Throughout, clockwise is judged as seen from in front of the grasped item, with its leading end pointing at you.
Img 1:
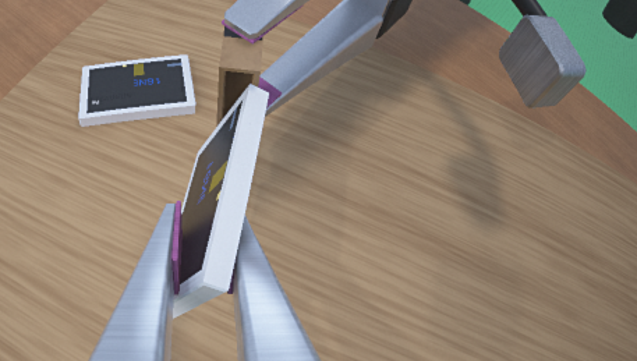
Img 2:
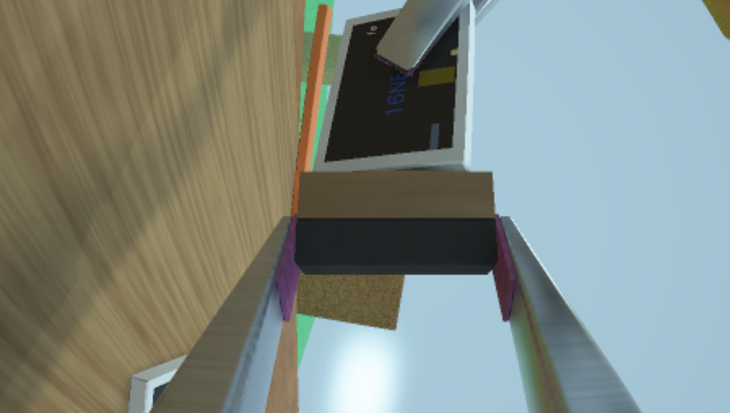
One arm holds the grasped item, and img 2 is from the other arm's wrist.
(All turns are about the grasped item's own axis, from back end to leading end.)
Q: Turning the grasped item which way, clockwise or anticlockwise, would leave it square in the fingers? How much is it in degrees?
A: clockwise, 22 deg
